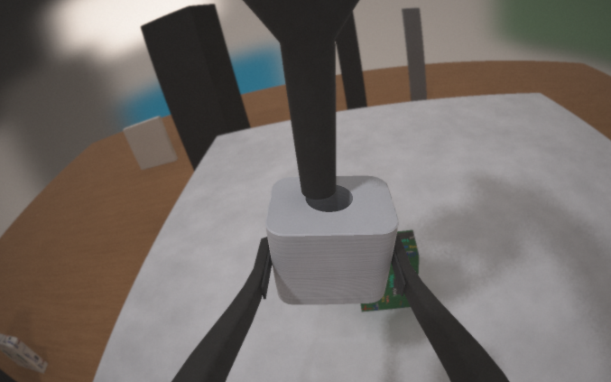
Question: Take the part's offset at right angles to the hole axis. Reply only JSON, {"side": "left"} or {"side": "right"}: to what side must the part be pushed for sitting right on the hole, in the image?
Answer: {"side": "right"}

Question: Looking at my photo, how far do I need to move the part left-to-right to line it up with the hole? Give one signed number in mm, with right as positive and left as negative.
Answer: +3.3 mm

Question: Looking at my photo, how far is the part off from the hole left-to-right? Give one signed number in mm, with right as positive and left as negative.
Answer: -3.3 mm

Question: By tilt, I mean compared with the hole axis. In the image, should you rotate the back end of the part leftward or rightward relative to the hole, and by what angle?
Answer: Rightward, 3°

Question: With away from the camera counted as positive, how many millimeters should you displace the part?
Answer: -1.3 mm

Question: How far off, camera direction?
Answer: 1.3 mm too far from the camera.
